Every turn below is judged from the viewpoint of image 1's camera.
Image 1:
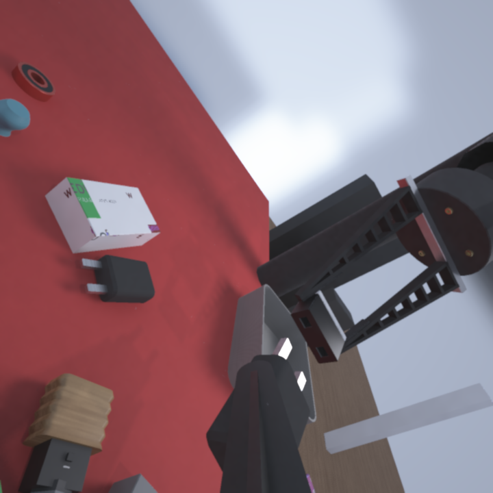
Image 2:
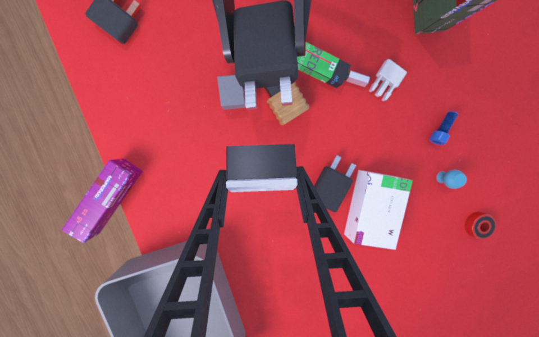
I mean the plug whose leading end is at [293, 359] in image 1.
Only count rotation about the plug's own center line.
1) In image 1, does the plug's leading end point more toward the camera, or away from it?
away
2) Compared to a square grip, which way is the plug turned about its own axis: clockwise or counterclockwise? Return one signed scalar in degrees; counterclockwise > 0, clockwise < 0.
6
